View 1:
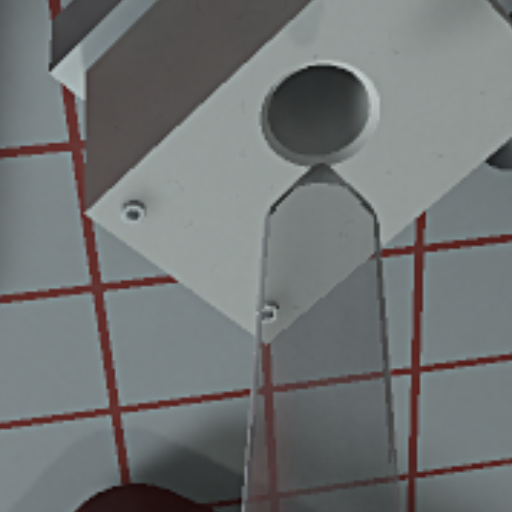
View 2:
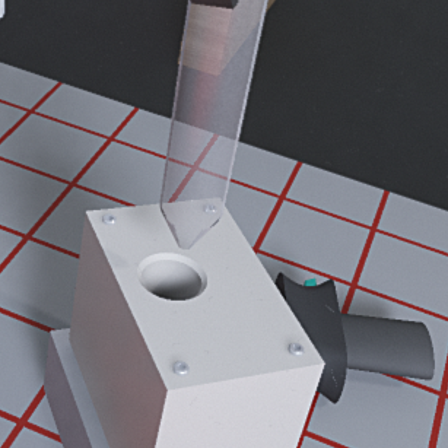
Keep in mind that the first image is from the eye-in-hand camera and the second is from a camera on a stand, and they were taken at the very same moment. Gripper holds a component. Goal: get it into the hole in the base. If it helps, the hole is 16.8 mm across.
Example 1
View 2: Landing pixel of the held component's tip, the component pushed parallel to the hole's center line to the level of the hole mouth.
(176, 284)
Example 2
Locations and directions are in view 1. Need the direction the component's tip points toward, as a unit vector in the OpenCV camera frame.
[0.01, -0.52, 0.85]
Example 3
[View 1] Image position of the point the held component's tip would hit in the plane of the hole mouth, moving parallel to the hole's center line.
(305, 128)
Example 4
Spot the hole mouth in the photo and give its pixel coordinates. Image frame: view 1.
(320, 115)
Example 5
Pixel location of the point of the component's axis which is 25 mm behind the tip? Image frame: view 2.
(196, 177)
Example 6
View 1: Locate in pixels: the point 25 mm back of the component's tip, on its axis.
(321, 278)
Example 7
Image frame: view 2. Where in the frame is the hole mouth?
(172, 276)
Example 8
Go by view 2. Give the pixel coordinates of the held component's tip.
(184, 243)
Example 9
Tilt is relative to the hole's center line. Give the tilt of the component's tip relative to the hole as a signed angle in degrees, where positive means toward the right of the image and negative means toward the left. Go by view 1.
+10°
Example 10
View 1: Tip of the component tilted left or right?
Right
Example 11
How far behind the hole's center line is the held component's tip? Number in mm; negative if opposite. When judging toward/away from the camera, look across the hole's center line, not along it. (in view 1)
1.4
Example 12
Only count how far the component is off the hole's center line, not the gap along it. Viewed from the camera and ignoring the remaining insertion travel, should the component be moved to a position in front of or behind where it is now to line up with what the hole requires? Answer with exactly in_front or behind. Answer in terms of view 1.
in_front
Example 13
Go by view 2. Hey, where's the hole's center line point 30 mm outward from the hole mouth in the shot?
(190, 188)
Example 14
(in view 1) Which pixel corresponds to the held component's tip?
(321, 174)
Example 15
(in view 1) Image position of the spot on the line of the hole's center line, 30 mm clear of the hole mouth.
(360, 217)
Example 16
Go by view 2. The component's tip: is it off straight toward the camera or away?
Away, by 10°.
